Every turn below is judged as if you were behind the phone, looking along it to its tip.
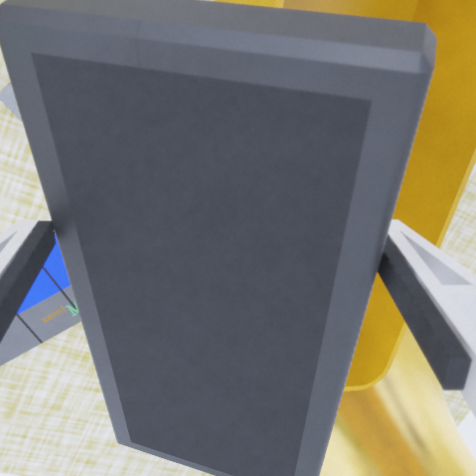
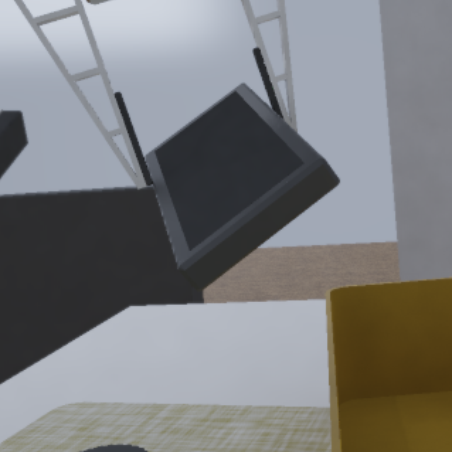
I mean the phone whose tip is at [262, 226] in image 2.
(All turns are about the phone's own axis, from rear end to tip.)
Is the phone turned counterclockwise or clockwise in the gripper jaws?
Clockwise

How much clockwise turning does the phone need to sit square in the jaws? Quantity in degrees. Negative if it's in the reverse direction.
-19
